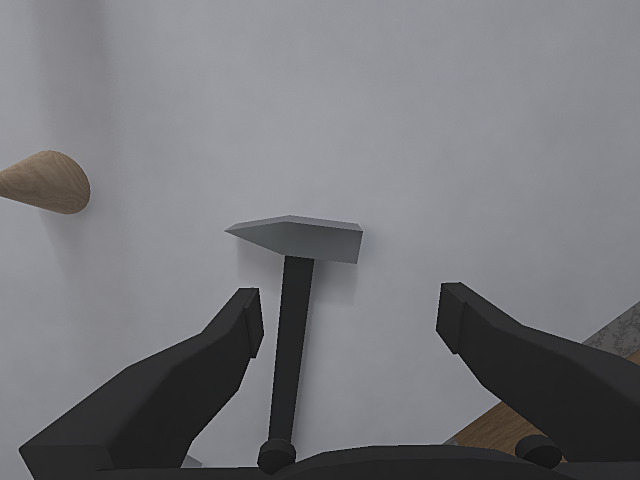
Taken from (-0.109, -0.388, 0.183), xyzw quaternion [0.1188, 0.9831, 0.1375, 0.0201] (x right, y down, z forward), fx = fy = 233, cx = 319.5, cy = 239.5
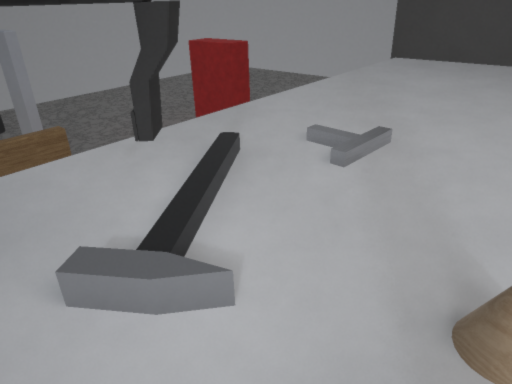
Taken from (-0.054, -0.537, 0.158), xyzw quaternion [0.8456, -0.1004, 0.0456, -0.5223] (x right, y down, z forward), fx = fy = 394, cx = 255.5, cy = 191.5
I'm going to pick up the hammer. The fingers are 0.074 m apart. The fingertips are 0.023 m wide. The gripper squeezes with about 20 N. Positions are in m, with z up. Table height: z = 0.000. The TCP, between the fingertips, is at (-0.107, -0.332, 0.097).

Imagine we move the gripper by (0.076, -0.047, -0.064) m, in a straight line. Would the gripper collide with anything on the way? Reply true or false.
false

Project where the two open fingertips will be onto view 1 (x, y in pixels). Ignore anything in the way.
(154, 218) and (265, 215)

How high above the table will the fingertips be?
0.032 m

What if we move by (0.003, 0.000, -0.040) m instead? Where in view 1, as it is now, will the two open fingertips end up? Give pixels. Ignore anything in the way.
(273, 273) and (399, 270)

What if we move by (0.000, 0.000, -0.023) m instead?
(271, 286) and (415, 283)

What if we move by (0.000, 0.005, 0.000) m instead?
(265, 321) and (439, 317)

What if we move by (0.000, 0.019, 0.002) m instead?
(274, 350) and (444, 346)

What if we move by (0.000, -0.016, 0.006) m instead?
(245, 284) and (441, 279)

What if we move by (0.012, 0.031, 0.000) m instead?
(256, 373) and (417, 370)

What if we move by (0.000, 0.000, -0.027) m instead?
(274, 283) and (413, 279)

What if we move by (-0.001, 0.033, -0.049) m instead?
(297, 311) and (409, 308)
